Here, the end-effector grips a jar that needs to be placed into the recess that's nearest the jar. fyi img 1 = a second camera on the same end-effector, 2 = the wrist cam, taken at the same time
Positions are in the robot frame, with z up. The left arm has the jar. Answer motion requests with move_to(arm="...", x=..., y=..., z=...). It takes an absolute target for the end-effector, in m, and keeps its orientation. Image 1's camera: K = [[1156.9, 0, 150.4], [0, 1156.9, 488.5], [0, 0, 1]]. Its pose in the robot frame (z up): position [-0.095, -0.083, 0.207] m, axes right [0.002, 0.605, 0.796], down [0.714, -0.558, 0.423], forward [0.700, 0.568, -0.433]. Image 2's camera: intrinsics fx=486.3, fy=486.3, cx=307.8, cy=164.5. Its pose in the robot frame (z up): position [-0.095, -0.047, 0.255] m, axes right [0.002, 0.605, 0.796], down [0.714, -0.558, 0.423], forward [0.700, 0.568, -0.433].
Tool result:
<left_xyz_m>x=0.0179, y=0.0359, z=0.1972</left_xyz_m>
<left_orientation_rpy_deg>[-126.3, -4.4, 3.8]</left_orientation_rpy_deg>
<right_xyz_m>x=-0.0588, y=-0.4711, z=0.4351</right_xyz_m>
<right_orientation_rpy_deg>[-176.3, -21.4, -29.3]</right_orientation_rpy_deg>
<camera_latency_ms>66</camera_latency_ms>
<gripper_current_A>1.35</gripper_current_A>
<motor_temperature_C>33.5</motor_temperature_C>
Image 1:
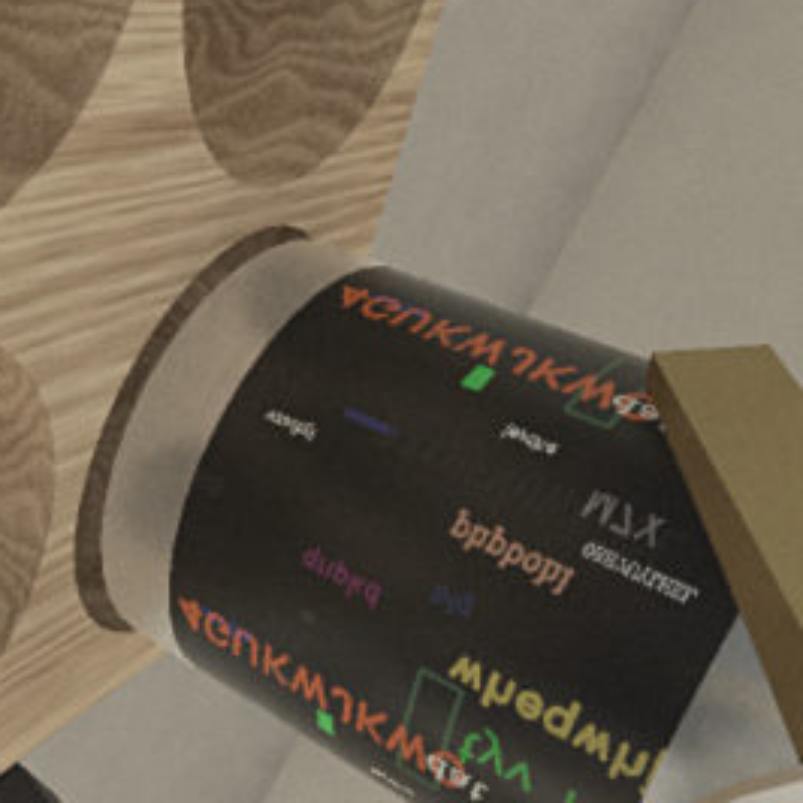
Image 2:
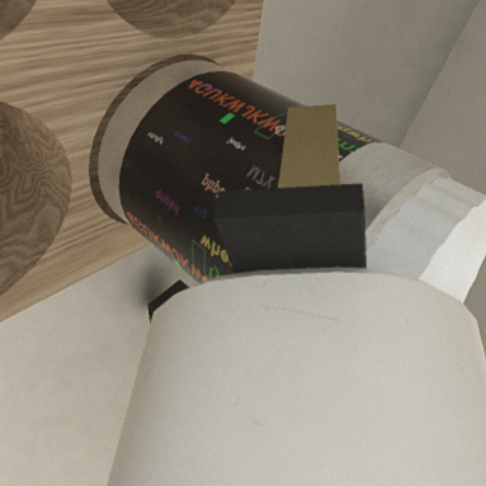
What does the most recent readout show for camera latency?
66 ms
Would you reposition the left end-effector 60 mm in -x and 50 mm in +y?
move_to(arm="left", x=-0.0421, y=0.0859, z=0.1972)
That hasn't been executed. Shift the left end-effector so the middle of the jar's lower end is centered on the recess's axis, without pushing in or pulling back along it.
move_to(arm="left", x=0.0195, y=0.0361, z=0.1972)
